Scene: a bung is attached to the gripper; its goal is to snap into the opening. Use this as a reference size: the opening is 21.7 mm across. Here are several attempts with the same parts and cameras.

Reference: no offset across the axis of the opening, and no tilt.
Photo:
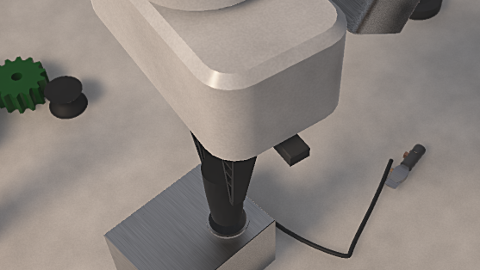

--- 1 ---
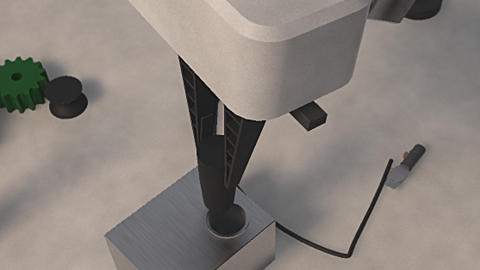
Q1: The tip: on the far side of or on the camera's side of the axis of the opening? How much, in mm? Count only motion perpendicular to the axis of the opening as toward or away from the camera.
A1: 9.4 mm to the far side
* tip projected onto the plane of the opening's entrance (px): (219,205)

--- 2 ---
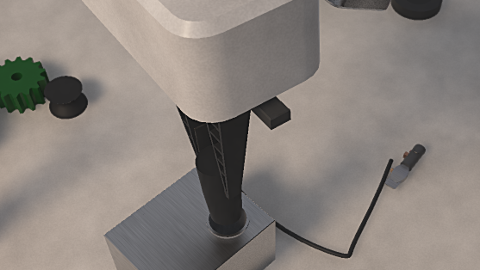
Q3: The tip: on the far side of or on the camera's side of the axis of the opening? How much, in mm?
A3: 3.1 mm to the camera's side
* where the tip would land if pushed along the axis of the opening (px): (227,223)

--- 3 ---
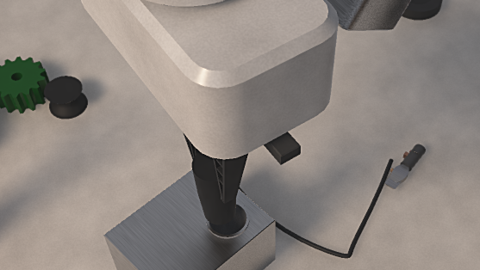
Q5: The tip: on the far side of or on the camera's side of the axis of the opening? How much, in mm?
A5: 1.1 mm to the camera's side
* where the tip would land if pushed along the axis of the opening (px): (221,220)

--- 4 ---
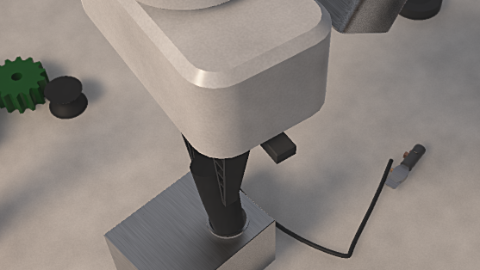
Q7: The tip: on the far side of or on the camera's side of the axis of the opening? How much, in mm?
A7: 6.4 mm to the camera's side
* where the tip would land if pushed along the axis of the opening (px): (229,227)

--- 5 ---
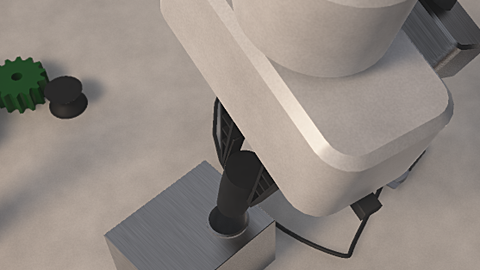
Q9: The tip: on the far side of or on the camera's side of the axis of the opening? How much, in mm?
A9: 3.4 mm to the far side
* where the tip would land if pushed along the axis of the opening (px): (233,212)

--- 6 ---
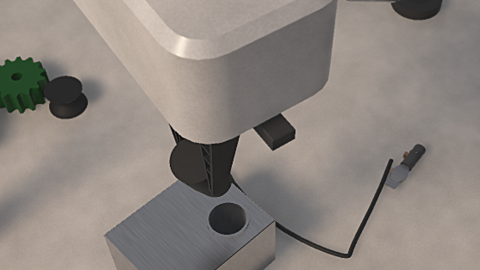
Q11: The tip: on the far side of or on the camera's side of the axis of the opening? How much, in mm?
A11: 2.6 mm to the camera's side
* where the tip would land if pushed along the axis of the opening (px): (220,223)

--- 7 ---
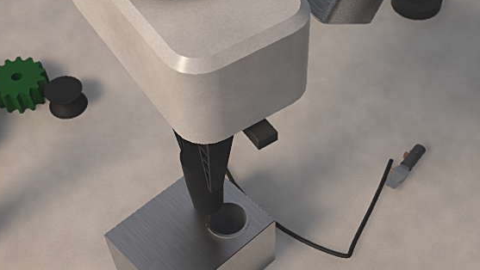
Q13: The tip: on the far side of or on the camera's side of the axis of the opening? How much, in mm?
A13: 12.2 mm to the far side
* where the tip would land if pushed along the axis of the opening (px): (208,202)
